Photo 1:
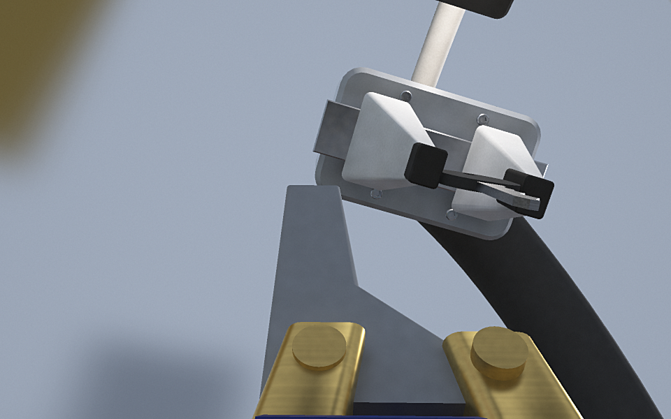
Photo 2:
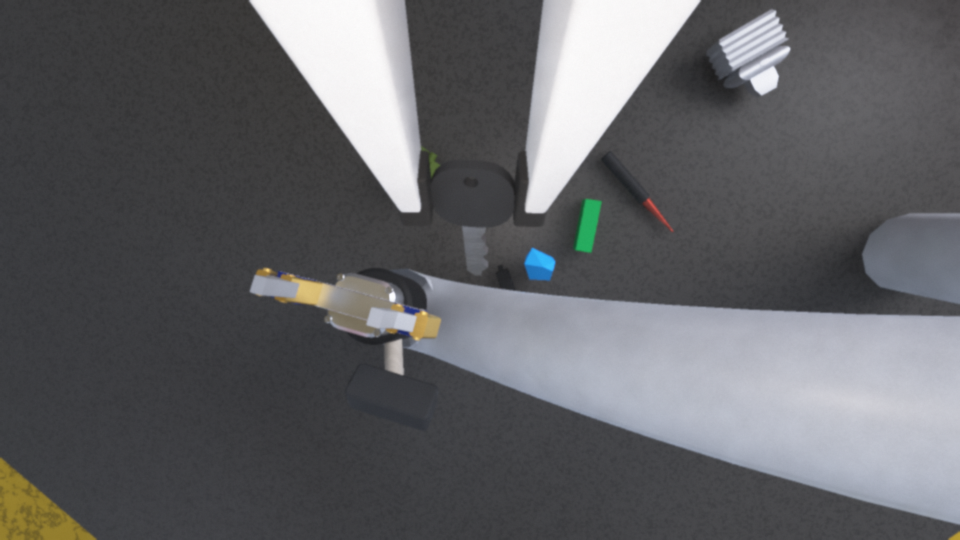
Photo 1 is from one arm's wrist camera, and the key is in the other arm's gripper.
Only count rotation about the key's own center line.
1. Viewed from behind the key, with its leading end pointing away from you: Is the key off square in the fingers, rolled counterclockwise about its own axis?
no
